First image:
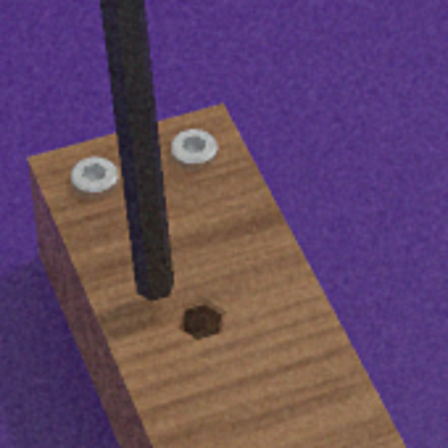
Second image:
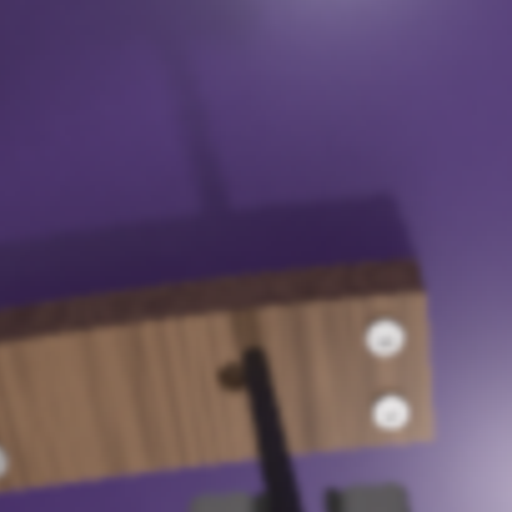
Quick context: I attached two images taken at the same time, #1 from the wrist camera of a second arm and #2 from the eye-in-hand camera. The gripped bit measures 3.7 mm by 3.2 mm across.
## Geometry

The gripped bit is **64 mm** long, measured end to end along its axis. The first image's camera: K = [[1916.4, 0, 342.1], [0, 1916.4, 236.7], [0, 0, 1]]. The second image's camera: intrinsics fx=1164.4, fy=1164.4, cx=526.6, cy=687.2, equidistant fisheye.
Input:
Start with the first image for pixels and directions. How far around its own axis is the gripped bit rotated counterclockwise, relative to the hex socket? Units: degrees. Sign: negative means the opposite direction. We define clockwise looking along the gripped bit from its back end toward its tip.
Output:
-3
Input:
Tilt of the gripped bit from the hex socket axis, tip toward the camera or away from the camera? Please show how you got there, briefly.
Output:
Tip at (155, 289)
30 mm back along its center line: (125, 31)
If it were straight, that would be at (144, 59)
The difference has a component of 29.7 px away from the camera
At about 8.65 px/mm, that's 29.7 / 8.65 = 3.4 mm
Its back end leans asin(3.4 / 30) = 7° that way, so its tip points toward the camera
So: Toward
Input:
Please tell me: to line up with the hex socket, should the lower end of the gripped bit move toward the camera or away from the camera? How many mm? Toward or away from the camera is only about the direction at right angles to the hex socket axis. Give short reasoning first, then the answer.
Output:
The first image: tip at (155, 289), hex socket at (200, 319)
The second image: tip at (254, 357), hex socket at (233, 377)
Let g be the gap along the axis, d the offset away from the first image's camera, and s the offset to the right in the first image
s ≈ -4.1 mm
In the first image it looks 2.9 mm out along the axis: 0.61 g + 0.79 d + 0.01 s = 2.9
In the second image it looks 2.2 mm across the axis (right is positive): 1.0 d - 0.03 s = 2.2
Solving: g = 2.1 mm, d = 2.1 mm
So: 2.1 mm toward
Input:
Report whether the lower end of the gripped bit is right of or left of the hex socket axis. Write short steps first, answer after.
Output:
Tip at (155, 289), hex socket at (200, 319)
Gap along the axis ≈ 2.2 mm
Pushed straight in, it lands at (156, 303)
Its miss has a component of 44.1 px left
Scale that way ≈ 10.75 px/mm
Offset = 44.1 / 10.75 = 4.1 mm
So: Left
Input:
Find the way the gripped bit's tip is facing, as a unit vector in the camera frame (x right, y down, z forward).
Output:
[0.01, 0.72, 0.69]
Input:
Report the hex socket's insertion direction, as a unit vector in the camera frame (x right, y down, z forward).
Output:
[-0.04, 0.64, 0.77]
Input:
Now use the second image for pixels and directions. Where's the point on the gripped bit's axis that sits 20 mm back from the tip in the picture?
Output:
(266, 420)
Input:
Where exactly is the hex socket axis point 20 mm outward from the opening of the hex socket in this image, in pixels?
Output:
(221, 445)
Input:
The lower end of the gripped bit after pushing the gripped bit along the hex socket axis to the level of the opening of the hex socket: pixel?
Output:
(255, 351)
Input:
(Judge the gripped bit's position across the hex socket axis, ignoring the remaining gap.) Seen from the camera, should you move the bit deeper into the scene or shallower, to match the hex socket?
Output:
Deeper
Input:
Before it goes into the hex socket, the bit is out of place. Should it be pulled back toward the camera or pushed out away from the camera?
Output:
Pushed out
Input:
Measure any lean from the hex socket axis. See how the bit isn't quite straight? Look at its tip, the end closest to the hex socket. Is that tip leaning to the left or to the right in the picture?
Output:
Left
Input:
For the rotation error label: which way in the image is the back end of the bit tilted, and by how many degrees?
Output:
Right, 7°
